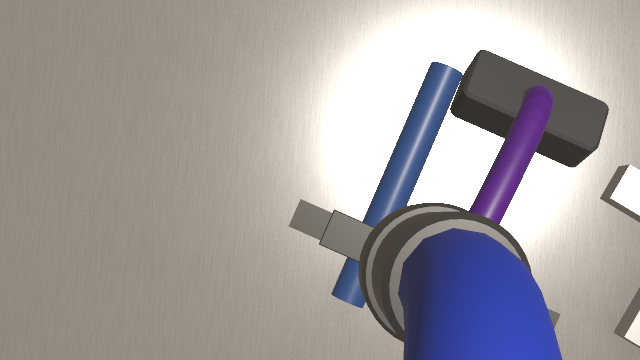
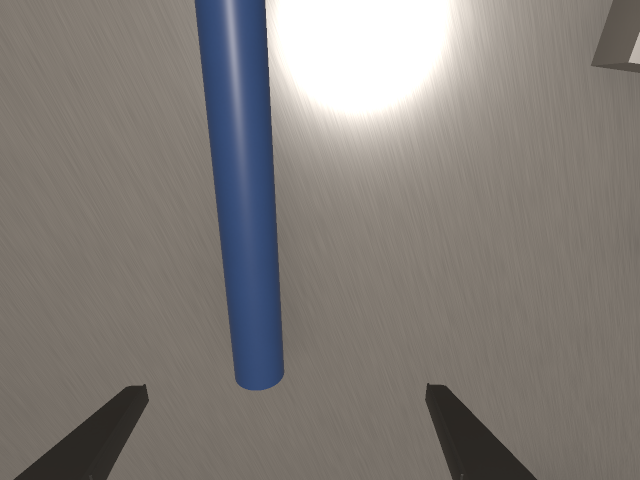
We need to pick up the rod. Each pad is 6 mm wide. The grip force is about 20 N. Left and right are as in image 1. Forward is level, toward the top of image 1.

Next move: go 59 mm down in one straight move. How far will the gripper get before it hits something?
All the way
